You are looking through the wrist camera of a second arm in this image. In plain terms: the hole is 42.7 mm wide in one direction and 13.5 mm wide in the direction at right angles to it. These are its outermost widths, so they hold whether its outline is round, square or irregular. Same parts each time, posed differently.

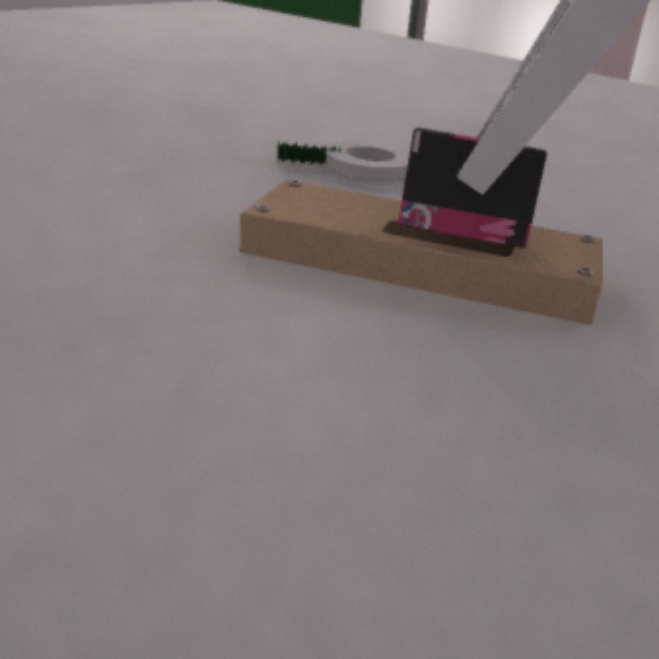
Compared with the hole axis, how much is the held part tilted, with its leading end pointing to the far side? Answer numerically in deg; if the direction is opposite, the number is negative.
-10.2
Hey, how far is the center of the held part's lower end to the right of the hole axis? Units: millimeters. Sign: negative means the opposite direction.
4.3
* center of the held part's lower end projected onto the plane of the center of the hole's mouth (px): [461, 240]
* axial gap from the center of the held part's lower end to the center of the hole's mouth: 2.3 mm

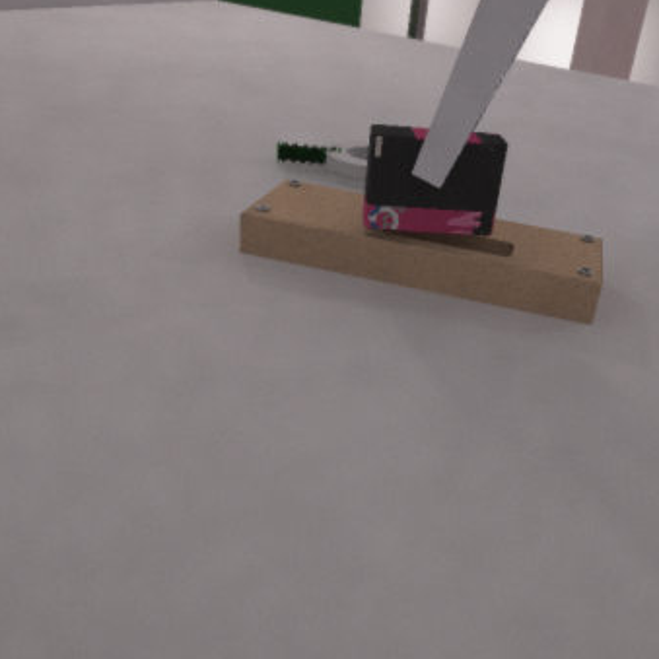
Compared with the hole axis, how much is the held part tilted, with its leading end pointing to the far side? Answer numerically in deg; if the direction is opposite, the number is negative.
0.5
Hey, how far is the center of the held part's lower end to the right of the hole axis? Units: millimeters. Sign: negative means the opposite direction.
-7.5
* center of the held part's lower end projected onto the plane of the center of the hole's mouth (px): [425, 234]
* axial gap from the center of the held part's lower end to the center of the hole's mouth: 3.0 mm

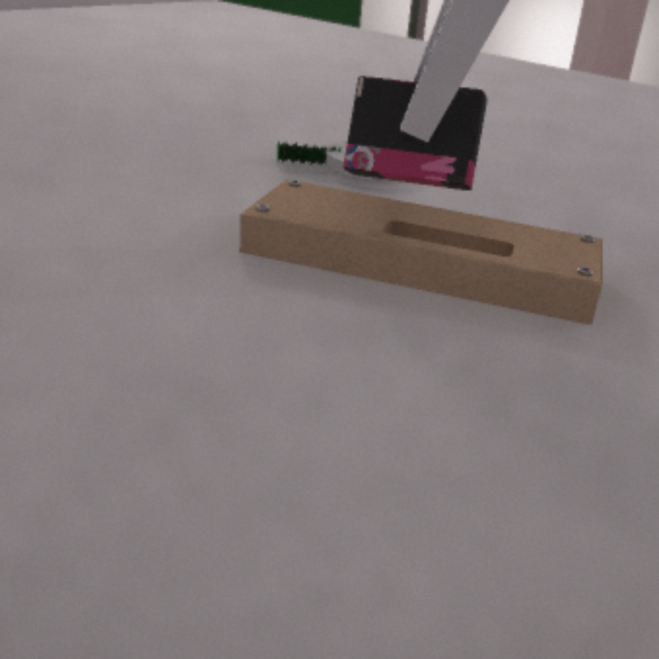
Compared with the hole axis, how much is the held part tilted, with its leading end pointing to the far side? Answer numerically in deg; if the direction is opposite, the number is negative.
-24.6
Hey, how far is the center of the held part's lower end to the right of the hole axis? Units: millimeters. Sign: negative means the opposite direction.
-15.9
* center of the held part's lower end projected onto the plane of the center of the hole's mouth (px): [401, 223]
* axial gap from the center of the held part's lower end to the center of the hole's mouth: 15.0 mm

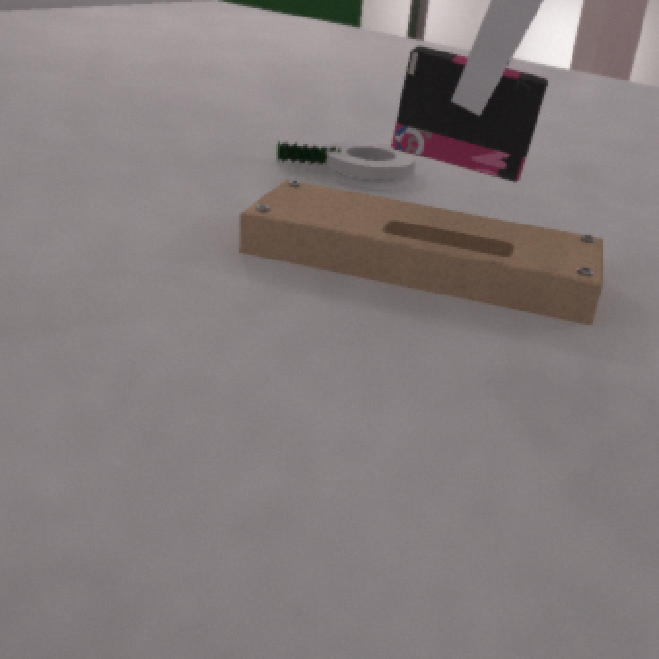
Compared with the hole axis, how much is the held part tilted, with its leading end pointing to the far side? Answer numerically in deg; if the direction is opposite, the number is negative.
0.3
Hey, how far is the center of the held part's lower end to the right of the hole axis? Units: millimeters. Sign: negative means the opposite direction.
-1.3
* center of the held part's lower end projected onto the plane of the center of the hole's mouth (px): [445, 231]
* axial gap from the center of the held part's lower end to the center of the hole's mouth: 24.2 mm

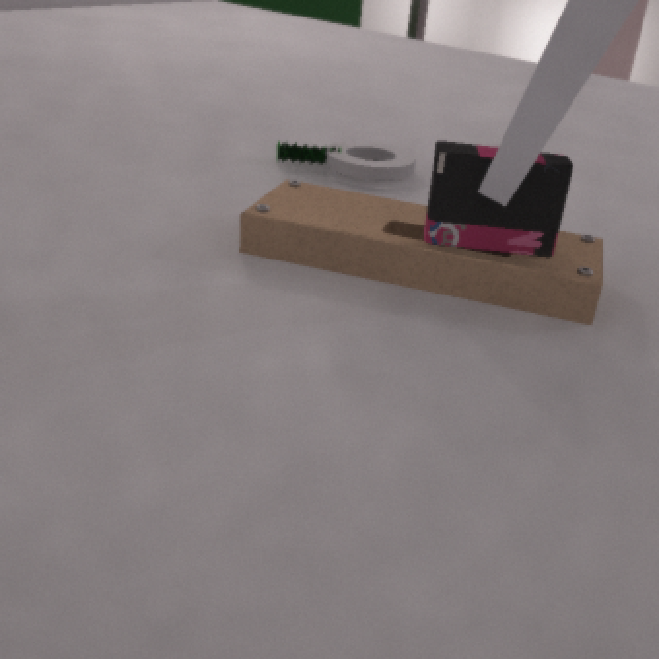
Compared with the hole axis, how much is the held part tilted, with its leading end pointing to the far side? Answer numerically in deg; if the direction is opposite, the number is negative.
0.0
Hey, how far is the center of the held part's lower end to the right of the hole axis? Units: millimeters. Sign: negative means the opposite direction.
13.0
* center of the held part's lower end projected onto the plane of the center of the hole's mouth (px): [487, 244]
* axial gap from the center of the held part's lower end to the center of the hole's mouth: 0.2 mm

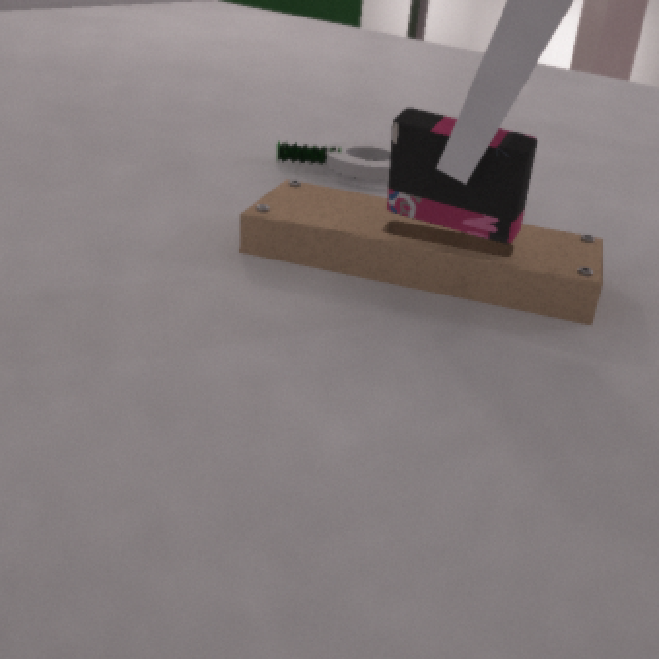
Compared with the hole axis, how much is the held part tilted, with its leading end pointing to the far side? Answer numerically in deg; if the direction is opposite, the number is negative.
10.0
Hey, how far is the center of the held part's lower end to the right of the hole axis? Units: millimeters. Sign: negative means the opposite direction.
0.6
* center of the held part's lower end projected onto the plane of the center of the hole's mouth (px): [448, 245]
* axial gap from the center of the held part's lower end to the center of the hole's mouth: 8.7 mm

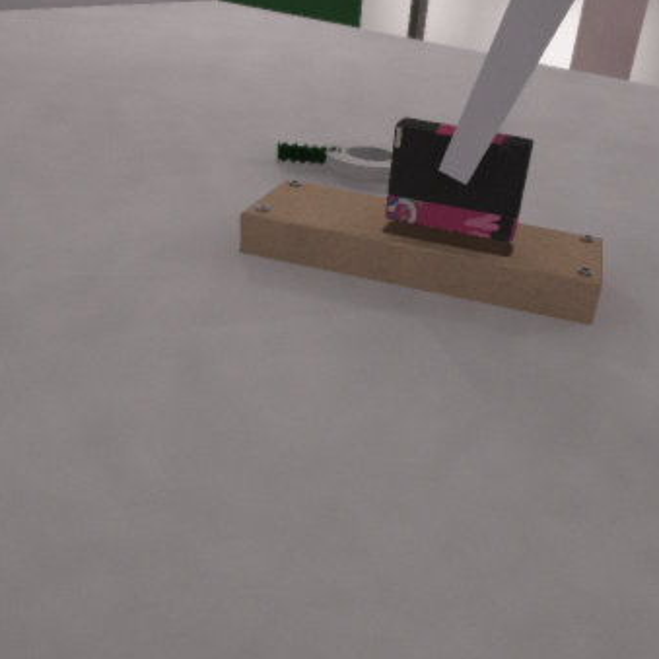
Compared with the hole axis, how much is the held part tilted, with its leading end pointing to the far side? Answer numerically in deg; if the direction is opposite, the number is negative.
0.0
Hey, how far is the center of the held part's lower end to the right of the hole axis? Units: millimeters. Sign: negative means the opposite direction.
0.0
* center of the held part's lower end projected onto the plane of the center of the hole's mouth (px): [448, 237]
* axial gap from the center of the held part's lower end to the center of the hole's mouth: 4.7 mm
